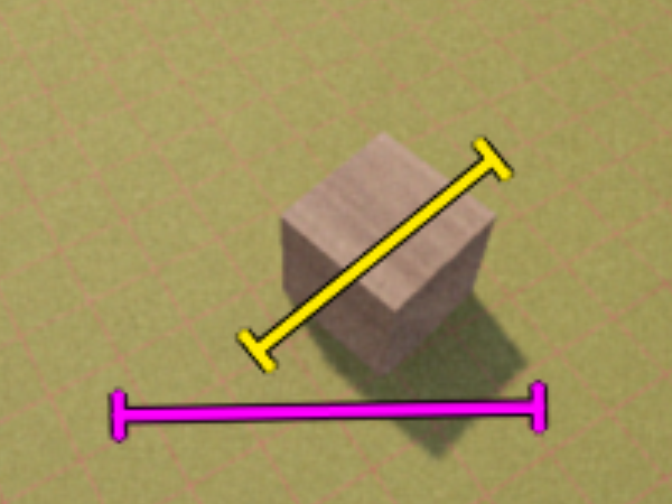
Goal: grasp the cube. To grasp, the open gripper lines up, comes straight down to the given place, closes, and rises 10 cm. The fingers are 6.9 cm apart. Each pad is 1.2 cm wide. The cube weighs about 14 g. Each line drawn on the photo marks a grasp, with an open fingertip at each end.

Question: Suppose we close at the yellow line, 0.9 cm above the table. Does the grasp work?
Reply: Yes
